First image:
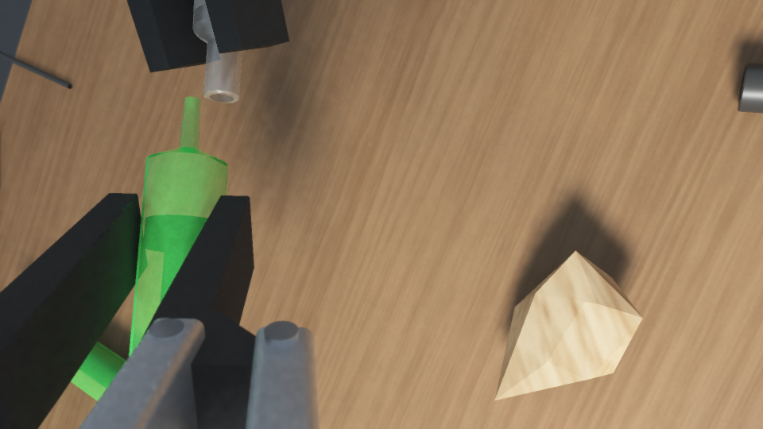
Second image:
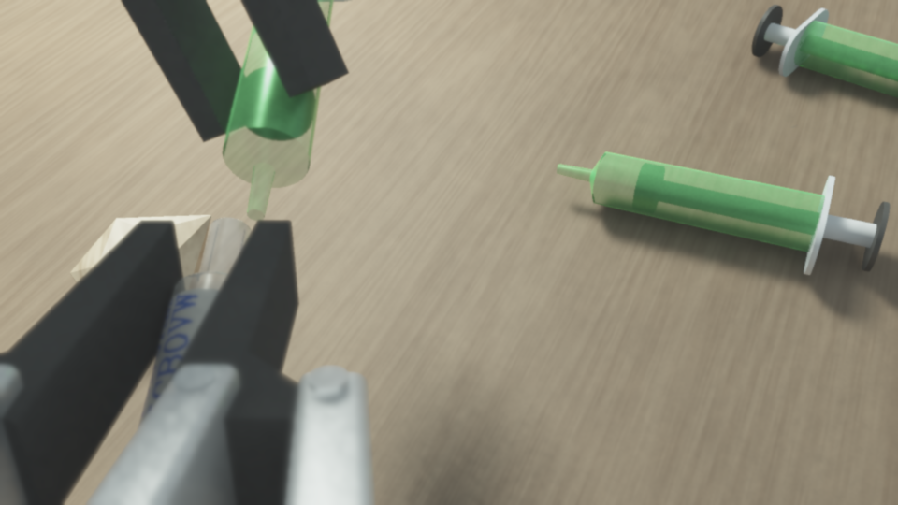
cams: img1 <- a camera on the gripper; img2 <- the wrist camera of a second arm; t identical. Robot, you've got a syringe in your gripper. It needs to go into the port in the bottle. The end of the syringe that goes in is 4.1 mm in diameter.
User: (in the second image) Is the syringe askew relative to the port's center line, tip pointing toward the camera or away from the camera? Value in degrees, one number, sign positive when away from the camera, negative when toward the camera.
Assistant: 0
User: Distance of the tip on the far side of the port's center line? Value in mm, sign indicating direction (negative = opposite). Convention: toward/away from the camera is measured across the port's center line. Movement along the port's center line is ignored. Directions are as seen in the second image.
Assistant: -5.0
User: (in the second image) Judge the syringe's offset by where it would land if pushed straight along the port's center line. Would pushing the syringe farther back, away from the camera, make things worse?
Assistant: No
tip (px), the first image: (192, 99)
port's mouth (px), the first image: (221, 98)
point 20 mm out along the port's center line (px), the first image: (215, 186)
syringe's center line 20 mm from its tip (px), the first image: (186, 187)
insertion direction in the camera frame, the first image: [0.02, -0.98, 0.18]
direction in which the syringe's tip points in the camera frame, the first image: [0.02, -0.98, 0.18]
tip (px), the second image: (255, 215)
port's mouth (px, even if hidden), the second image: (231, 229)
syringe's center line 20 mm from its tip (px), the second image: (270, 139)
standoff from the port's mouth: 0.5 mm
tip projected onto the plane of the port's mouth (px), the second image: (255, 217)
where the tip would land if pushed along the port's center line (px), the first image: (192, 97)
